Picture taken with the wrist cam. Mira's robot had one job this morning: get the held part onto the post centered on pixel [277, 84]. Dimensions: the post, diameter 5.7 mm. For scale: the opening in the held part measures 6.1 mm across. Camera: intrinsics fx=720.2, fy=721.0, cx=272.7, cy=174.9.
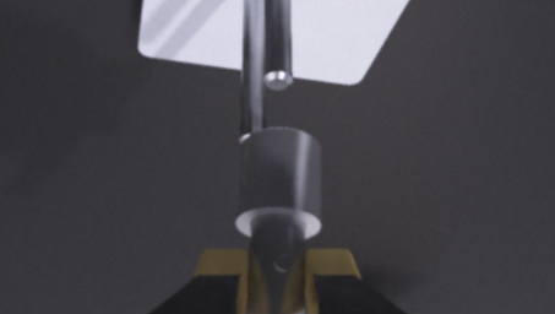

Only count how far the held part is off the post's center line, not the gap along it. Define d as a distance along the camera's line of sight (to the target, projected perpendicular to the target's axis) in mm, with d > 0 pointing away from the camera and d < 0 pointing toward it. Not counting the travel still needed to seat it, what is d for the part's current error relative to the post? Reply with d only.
9
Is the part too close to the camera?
No.
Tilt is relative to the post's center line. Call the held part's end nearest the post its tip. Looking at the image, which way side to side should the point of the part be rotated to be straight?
Left
